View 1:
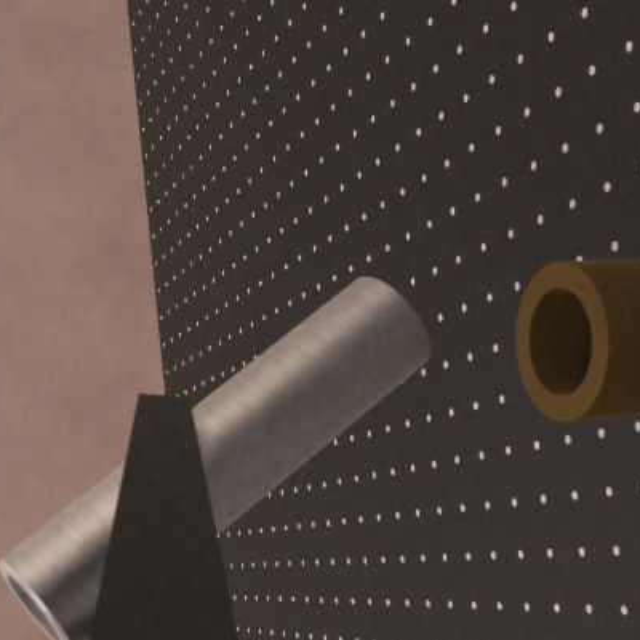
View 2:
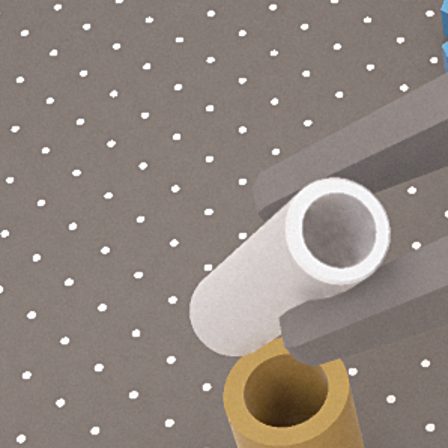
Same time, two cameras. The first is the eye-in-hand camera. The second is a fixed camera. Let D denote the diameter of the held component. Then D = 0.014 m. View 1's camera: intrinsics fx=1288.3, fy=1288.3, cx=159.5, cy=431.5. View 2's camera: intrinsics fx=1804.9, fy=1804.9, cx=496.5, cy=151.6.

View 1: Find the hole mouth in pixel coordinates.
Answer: [559, 342]
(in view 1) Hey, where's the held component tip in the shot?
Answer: [390, 321]
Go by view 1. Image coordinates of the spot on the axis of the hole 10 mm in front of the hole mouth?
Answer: [492, 345]
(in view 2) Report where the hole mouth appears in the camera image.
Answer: [286, 390]
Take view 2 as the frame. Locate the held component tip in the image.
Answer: [233, 312]
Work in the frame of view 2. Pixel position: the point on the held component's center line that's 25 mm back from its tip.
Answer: [273, 281]
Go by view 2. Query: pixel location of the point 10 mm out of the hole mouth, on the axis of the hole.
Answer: [277, 358]
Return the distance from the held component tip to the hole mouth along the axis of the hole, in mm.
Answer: 22.7
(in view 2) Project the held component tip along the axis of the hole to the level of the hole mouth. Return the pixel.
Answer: [256, 387]
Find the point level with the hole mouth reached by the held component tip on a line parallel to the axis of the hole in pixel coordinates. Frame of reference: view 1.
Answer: [544, 314]
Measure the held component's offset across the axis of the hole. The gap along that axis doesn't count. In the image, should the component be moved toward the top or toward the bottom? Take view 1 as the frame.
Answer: Bottom
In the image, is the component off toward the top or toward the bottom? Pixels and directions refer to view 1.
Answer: Top
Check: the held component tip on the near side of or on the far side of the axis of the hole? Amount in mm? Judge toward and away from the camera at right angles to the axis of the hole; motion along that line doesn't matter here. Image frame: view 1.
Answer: 3.3 mm to the far side
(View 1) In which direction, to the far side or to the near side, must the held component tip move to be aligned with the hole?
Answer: near side
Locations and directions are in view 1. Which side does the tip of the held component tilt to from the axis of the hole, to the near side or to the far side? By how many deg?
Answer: 5° to the far side
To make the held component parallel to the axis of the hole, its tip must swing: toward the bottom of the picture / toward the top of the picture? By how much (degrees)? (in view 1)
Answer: 32° down
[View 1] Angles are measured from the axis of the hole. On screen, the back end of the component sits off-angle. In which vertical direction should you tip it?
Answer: Up
